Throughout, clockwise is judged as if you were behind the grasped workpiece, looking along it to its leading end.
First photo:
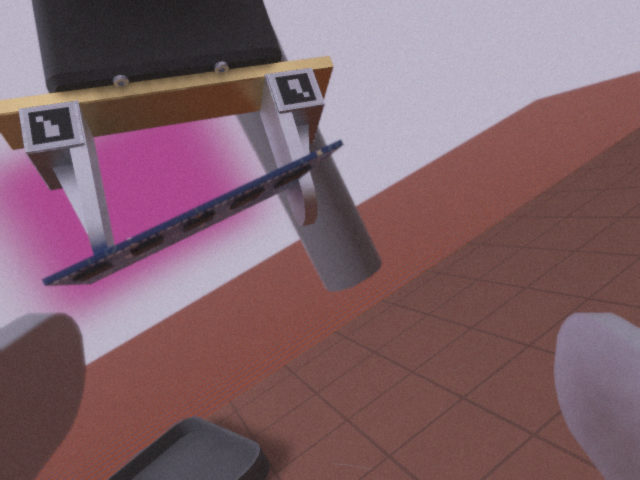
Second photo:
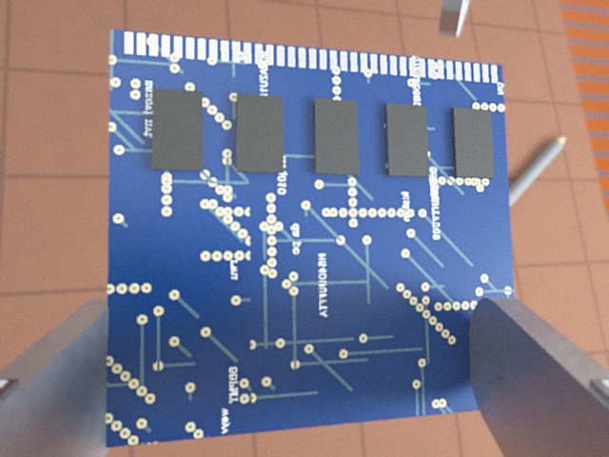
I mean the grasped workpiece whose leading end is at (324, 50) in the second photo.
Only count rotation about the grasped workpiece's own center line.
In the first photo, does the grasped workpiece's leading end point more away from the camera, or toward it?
toward
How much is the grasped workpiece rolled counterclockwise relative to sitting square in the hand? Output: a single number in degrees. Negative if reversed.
-14
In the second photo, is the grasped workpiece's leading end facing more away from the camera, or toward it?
away
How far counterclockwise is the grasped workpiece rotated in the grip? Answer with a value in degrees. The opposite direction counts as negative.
-14
